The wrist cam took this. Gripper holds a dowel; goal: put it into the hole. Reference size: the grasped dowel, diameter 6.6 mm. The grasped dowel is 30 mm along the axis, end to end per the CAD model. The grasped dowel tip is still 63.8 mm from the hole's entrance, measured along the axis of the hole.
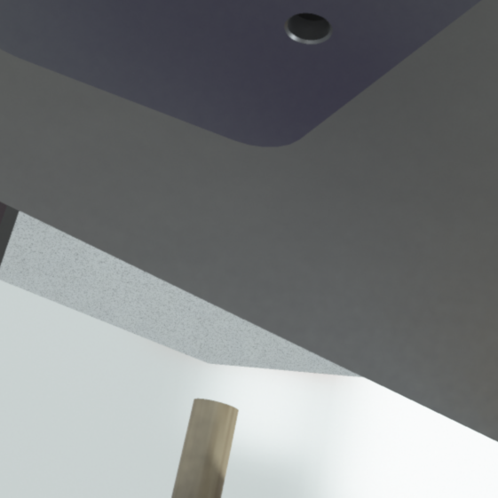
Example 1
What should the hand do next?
Tilt the dowel's back end 4° farther from the camera, pivoting on its tip. Move the dowel 1.9 mm right and 2.8 mm closer to the camera. Then guide it straight in.
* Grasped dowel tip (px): (216, 405)
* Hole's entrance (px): (308, 29)
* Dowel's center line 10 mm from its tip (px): (200, 477)
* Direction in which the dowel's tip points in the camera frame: [0.24, -0.89, 0.39]
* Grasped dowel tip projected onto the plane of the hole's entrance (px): (294, 37)
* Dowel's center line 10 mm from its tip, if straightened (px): (200, 477)
